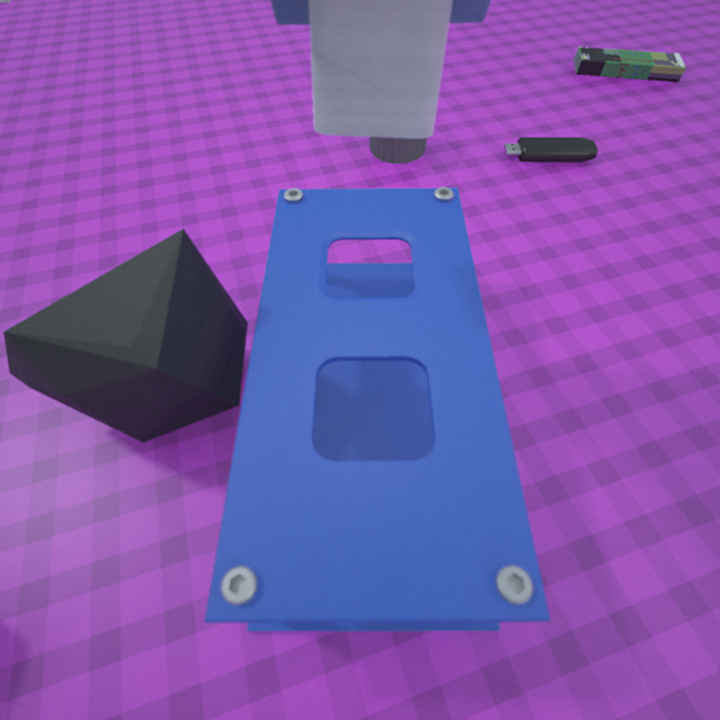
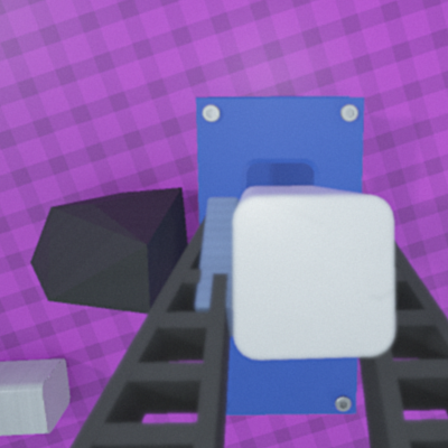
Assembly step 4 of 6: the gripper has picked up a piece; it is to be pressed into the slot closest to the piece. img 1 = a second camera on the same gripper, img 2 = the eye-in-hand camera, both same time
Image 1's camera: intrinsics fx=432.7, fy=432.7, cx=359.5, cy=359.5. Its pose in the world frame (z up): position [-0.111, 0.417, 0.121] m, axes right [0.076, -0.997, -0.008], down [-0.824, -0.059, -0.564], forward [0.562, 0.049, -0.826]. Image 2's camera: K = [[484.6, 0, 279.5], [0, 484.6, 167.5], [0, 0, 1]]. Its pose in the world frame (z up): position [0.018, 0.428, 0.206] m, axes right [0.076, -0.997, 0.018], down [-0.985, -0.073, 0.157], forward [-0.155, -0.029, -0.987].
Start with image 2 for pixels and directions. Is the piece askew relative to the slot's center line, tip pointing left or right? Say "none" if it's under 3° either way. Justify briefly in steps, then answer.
Tip at x=283, y=227
50 mm back along its center line: x=302, y=258
If it were straight, that would be at x=290, y=306
The difference has a component of 12.2 px right
At about 5.69 px/mm, that's 12.2 / 5.69 = 2.1 mm
Its back end leans asin(2.1 / 50) = 2° that way, so its tip points left
Answer: none
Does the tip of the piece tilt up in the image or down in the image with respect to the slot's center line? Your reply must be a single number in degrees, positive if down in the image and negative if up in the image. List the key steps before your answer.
Tip at x=283, y=227
50 mm back along its center line: x=302, y=258
If it were straight, that would be at x=290, y=306
The difference has a component of 46.9 px up in the image
At about 5.41 px/mm, that's 46.9 / 5.41 = 8.7 mm
Its back end leans asin(8.7 / 50) = 10° that way, so its tip points down in the image
Answer: 10
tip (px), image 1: x=372, y=117
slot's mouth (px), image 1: x=369, y=263
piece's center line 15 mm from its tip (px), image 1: x=377, y=26
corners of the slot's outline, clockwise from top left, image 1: x=328, y=234, x=410, y=234, x=416, y=295, x=324, y=295
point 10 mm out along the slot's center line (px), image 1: x=370, y=234
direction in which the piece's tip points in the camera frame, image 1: [-0.04, 0.70, 0.72]
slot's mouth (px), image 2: x=280, y=197
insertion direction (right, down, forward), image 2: [-0.02, -0.16, 0.99]
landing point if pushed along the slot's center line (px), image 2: x=280, y=196
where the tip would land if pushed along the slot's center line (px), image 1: x=370, y=263
